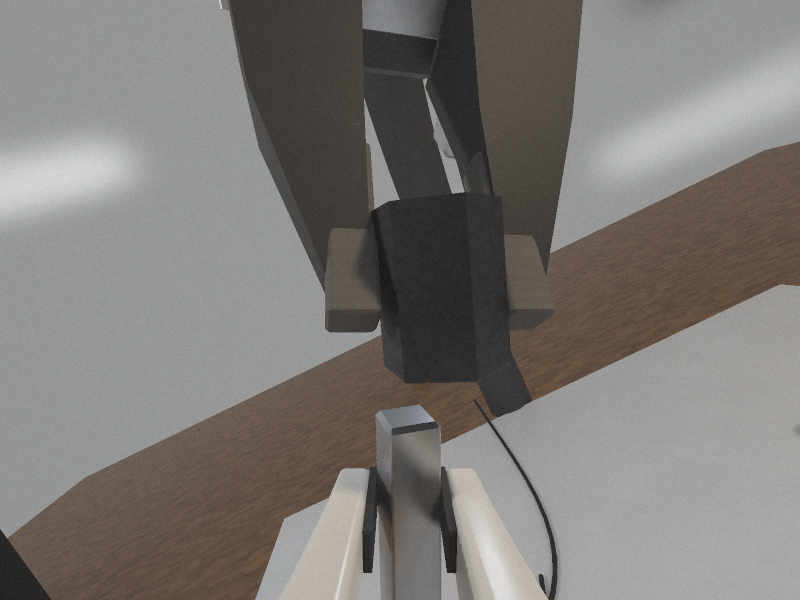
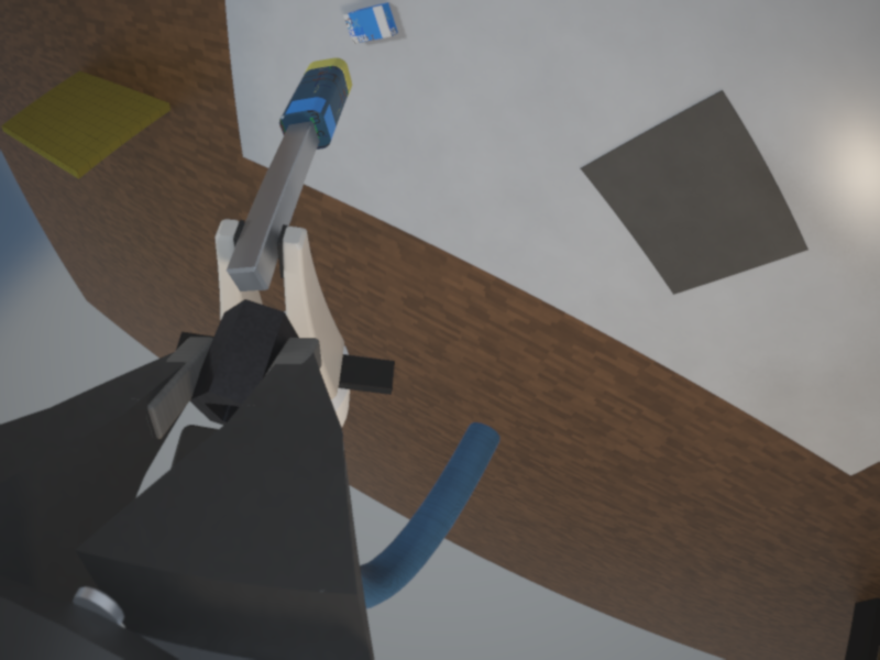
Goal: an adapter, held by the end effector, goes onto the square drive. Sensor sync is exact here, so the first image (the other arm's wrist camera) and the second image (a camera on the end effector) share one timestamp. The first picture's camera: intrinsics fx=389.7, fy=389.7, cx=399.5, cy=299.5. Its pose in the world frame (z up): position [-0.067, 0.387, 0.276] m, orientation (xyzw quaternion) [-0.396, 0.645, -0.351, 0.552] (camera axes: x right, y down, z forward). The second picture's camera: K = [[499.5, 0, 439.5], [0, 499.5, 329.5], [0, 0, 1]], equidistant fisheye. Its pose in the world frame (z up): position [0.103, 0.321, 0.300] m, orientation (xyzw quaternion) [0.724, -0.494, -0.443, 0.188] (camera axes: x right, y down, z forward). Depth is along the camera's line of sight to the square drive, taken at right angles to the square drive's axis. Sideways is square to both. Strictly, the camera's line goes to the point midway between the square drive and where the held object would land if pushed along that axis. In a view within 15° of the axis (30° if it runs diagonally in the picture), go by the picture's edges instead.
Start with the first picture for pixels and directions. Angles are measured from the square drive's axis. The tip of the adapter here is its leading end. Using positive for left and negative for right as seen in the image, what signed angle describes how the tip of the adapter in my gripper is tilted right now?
-4°
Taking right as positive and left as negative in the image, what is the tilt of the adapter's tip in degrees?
4°
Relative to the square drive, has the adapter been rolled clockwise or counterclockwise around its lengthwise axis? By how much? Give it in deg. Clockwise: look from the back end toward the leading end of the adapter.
counterclockwise, 1°
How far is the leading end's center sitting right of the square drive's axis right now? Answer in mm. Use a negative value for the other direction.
7
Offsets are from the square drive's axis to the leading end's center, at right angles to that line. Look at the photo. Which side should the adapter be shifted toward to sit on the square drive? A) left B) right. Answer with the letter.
A
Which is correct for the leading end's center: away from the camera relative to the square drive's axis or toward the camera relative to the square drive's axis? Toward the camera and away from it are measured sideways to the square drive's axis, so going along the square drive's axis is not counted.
toward
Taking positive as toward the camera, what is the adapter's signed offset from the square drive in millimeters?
+3 mm
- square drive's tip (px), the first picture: [406, 415]
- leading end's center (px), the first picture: [445, 365]
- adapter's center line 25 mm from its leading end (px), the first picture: [434, 214]
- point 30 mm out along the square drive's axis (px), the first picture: [404, 246]
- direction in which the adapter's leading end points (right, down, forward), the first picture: [0.09, 0.99, 0.10]
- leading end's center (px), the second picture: [261, 323]
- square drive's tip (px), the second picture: [246, 282]
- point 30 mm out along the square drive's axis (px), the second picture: [215, 380]
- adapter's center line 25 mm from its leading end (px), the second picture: [232, 408]
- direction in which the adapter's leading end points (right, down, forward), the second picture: [0.11, -0.81, 0.58]
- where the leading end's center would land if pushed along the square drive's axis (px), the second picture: [270, 293]
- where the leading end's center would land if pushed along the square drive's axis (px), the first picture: [446, 423]
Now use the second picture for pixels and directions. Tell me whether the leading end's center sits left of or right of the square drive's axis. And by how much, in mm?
right, 7 mm
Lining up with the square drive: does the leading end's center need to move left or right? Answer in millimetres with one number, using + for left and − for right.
7
